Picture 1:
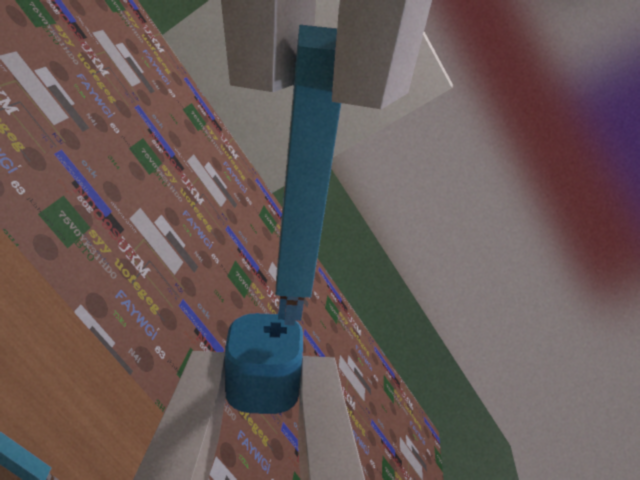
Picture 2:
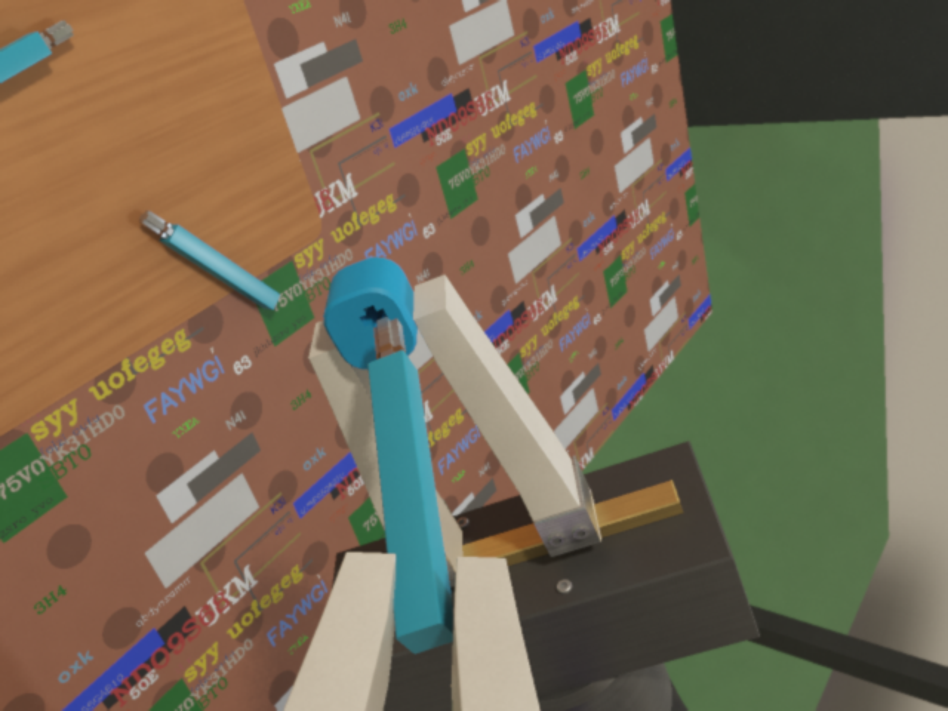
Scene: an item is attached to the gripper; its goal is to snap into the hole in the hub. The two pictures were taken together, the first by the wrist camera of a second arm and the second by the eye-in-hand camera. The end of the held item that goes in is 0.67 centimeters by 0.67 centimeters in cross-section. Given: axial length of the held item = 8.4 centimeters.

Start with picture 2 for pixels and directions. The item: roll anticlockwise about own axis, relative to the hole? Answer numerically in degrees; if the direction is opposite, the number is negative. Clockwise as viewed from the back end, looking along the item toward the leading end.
+1

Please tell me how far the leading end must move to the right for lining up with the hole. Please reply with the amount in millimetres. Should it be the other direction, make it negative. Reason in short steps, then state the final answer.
Leading end at (387, 326), hole at (373, 317)
Gap along the axis ≈ 5.8 mm
Pushed straight in, it lands at (388, 314)
Its miss has a component of 14.5 px to the right
Scale that way ≈ 3.86 px/mm
Offset = 14.5 / 3.86 = 3.8 mm
Final answer: -3.8

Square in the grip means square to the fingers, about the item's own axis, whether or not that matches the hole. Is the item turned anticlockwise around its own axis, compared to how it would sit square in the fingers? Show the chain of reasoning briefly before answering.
Across its leading end, its midline runs from (375, 331) to (399, 321)
Square in the fingers, that would run from (374, 327) to (400, 325)
So it's rolled about 24° anticlockwise
Final answer: Yes

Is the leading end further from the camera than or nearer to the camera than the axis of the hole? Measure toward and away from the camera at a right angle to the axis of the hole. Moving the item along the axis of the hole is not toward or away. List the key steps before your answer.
Picture 2: leading end at (387, 326), hole at (373, 317)
Picture 1: leading end at (289, 316), hole at (275, 329)
Let g be the gap along the axis, d the offset away from picture 2's camera, and s the offset to the right in picture 2
s ≈ 3.8 mm
In picture 2 it looks 1.8 mm out along the axis: 0.52 g + 0.85 d - 0.01 s = 1.8
In picture 1 it looks 4.0 mm out along the axis: 0.78 g - 0.54 d - 0.33 s = 4.0
Solving: g = 5.8 mm, d = -1.4 mm
Final answer: Nearer

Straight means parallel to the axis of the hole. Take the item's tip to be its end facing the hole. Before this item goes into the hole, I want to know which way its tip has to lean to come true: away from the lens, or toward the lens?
Away from the lens

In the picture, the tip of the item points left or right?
left
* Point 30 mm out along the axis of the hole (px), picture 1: (279, 241)
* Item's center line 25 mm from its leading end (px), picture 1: (296, 256)
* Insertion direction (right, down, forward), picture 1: [-0.08, 0.86, 0.50]
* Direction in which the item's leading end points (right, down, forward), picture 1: [-0.11, 0.70, 0.70]
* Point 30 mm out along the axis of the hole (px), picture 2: (365, 384)
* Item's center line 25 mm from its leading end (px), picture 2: (397, 400)
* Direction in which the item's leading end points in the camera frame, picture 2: [-0.16, -0.72, 0.68]
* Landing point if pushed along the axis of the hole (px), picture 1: (288, 332)

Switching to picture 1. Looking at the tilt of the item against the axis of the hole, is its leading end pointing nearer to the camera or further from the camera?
Further

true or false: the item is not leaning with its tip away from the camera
false
